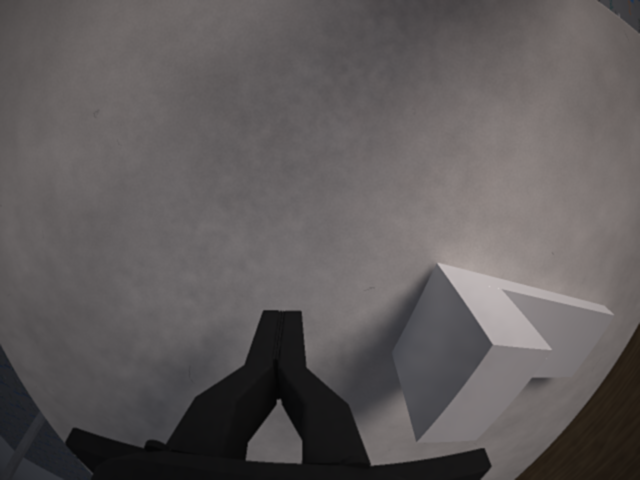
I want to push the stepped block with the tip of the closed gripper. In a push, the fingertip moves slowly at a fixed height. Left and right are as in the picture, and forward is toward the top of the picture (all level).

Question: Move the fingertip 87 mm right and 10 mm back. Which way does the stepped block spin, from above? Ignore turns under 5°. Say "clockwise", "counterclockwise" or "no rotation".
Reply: clockwise

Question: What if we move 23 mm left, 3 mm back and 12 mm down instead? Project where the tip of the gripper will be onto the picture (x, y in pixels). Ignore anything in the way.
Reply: [227, 315]
